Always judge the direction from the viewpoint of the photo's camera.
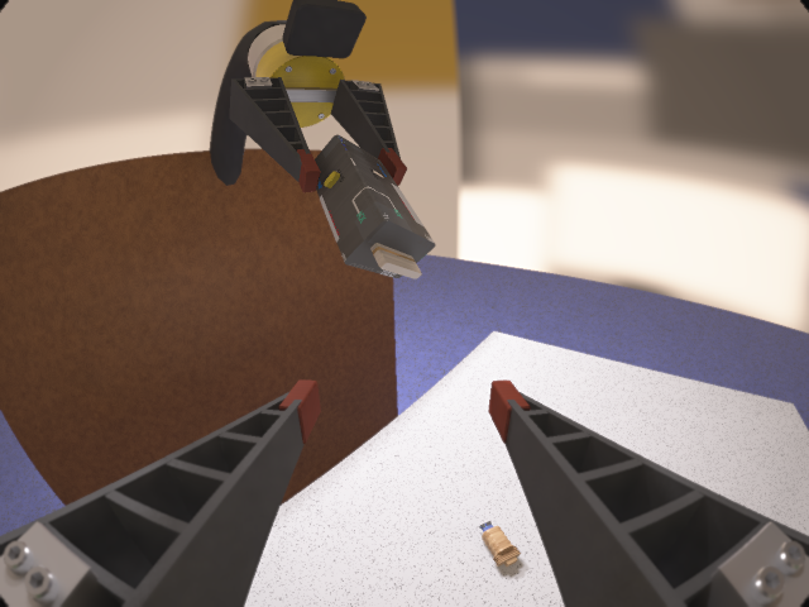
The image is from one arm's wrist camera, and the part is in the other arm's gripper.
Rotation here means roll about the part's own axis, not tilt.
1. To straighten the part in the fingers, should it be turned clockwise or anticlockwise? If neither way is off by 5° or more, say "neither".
anticlockwise
